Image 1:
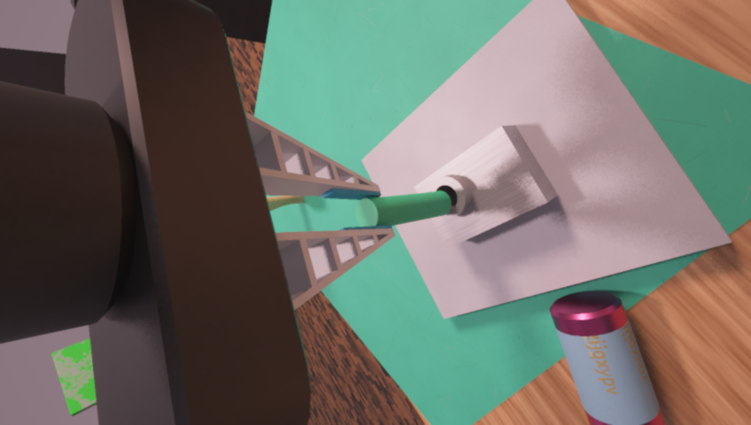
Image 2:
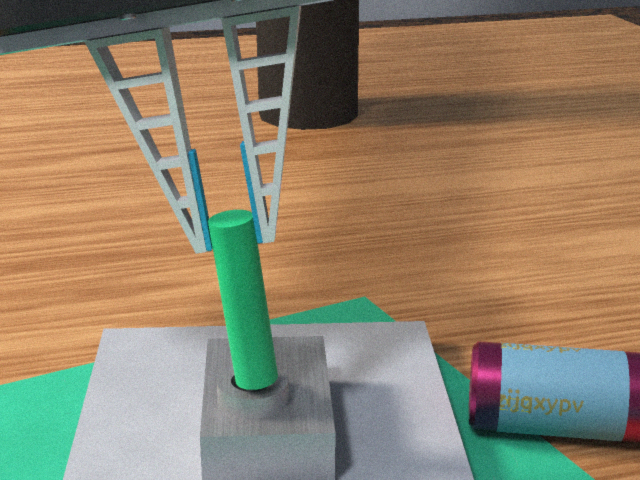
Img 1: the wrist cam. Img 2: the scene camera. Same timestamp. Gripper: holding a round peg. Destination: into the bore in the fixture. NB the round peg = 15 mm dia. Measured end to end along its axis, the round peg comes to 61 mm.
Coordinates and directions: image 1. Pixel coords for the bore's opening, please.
(445, 197)
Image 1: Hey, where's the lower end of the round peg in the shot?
(440, 203)
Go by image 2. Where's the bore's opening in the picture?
(252, 380)
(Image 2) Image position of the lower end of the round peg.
(256, 378)
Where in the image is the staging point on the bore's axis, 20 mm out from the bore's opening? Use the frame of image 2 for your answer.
(251, 330)
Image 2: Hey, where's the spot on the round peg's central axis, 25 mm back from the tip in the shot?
(246, 315)
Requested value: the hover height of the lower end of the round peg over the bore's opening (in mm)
2.8
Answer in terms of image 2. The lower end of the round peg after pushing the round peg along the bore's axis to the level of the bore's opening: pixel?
(257, 385)
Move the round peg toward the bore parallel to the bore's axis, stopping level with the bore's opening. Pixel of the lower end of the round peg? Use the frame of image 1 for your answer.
(442, 202)
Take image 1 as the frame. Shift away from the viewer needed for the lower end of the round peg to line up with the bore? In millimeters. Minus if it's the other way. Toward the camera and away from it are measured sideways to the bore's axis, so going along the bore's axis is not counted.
-3.2
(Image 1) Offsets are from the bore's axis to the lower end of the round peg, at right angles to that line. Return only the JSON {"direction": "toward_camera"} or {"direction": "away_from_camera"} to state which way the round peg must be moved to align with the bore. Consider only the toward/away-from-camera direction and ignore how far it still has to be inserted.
{"direction": "toward_camera"}
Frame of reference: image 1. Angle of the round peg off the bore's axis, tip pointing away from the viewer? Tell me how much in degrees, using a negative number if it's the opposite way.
-0.2
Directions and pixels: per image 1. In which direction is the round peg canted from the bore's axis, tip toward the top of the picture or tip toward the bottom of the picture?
down
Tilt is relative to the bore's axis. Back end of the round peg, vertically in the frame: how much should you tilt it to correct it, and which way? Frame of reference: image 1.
7.0°, down
